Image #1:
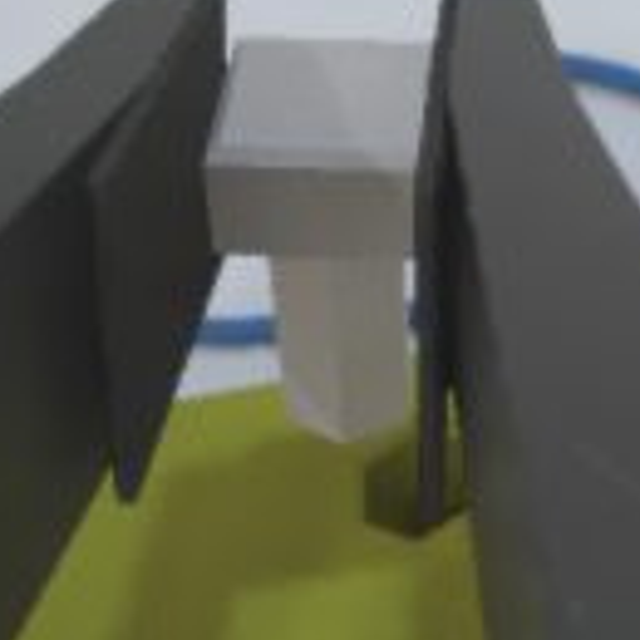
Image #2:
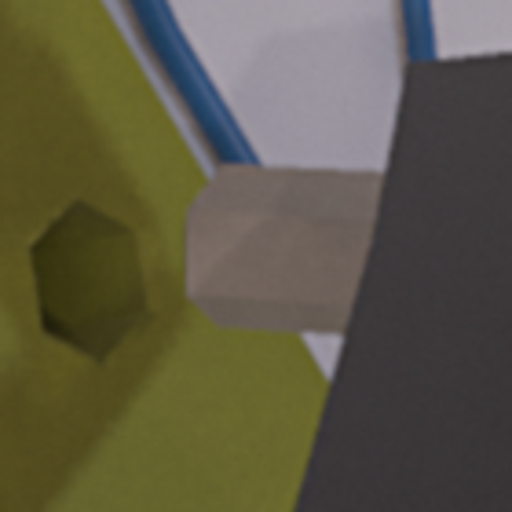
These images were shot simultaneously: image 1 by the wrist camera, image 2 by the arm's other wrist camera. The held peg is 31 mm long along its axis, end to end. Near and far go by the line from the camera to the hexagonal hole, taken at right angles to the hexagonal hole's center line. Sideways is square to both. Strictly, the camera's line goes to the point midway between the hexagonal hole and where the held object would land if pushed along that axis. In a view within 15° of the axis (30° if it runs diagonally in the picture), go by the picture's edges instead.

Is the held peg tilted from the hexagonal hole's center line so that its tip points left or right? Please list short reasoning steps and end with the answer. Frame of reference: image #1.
Tip at (348, 398)
30 mm back along its center line: (329, 107)
If it were straight, that would be at (190, 155)
The difference has a component of 143.3 px right
At about 13.52 px/mm, that's 143.3 / 13.52 = 10.6 mm
Its back end leans asin(10.6 / 30) = 21° that way, so its tip points left
Final answer: left
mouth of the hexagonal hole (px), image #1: (418, 480)
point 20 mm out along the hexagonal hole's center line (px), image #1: (327, 346)
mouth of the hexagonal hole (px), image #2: (95, 278)
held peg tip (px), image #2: (215, 244)
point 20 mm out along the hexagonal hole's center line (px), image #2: (293, 239)
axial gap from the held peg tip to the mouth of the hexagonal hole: 13.3 mm
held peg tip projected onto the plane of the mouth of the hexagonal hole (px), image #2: (87, 270)
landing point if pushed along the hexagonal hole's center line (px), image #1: (408, 484)
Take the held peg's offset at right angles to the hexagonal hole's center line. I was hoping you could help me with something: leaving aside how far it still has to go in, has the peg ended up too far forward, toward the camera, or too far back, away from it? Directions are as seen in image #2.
forward
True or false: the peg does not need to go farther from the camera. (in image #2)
False
